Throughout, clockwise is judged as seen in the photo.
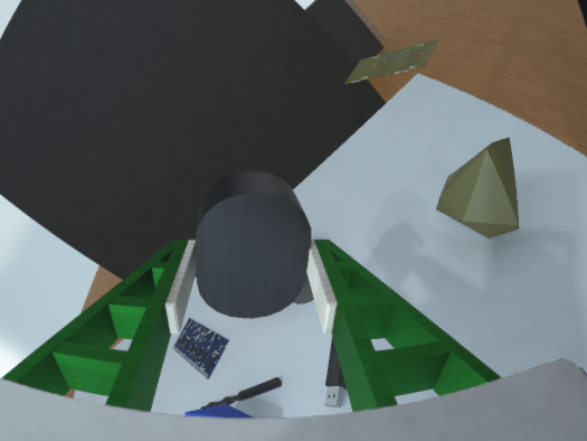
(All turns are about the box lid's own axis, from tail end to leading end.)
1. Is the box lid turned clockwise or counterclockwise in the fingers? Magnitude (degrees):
3 deg clockwise
